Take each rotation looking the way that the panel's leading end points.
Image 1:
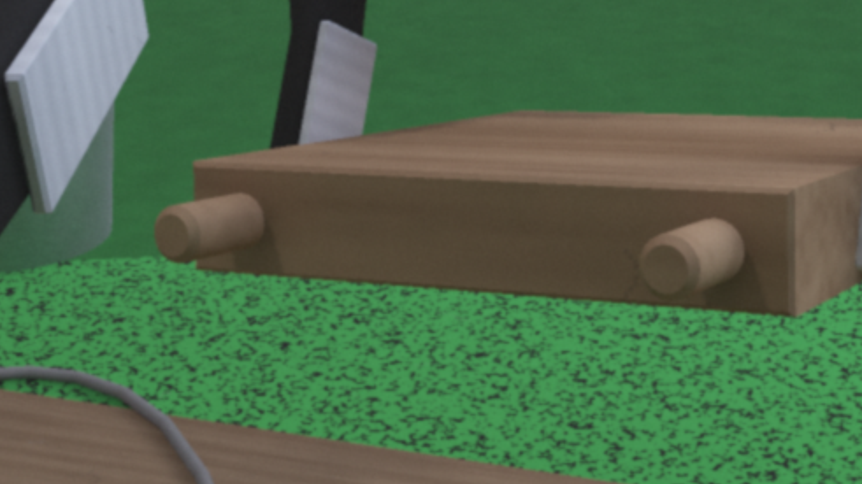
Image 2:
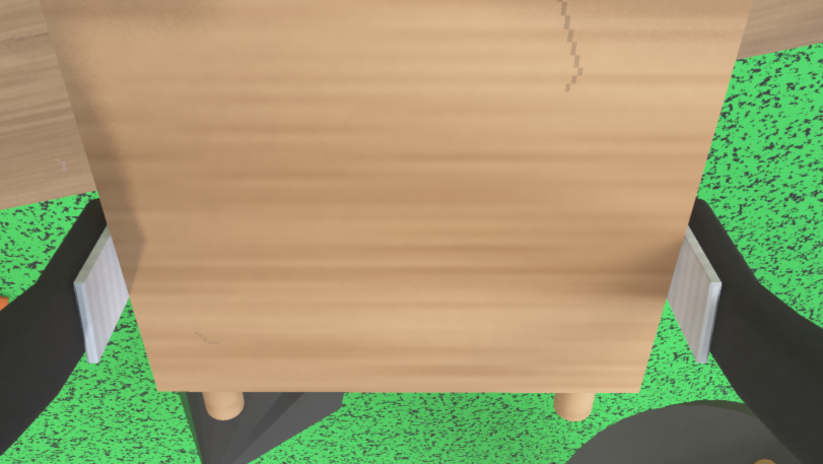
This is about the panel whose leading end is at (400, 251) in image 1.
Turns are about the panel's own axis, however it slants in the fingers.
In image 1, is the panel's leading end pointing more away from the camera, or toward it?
toward
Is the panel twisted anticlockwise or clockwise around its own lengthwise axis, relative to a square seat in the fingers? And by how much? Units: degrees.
0°
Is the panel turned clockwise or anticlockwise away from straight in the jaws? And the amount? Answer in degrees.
0°
